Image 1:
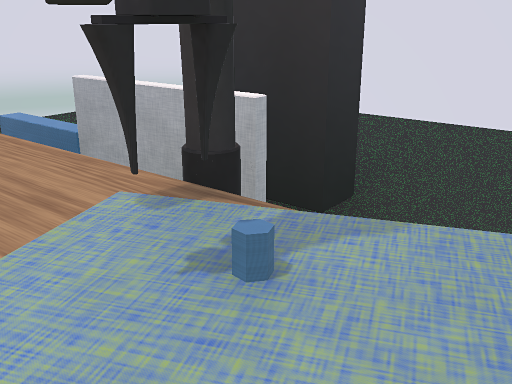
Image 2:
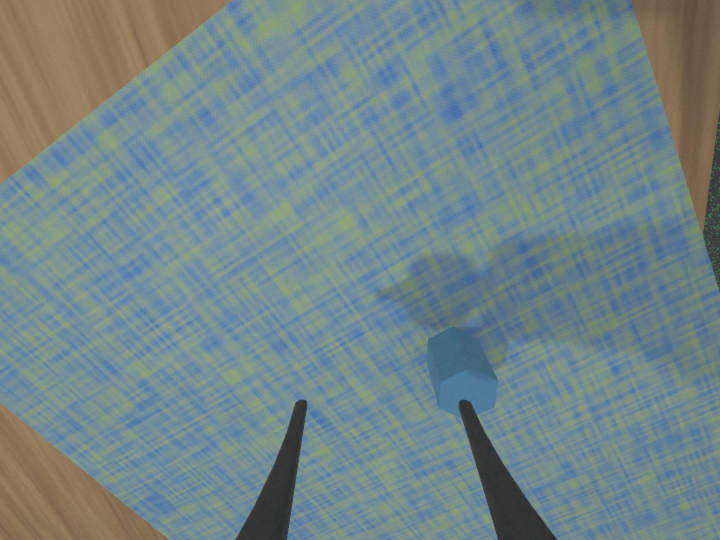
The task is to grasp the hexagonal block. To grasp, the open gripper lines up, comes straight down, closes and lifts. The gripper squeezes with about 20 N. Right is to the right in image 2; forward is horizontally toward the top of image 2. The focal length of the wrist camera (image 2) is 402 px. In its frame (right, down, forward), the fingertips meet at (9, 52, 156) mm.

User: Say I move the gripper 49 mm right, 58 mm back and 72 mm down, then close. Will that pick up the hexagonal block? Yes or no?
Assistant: No

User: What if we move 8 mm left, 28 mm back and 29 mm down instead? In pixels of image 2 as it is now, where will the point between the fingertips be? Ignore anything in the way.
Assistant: (362, 408)

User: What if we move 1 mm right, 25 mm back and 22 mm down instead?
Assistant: (381, 413)
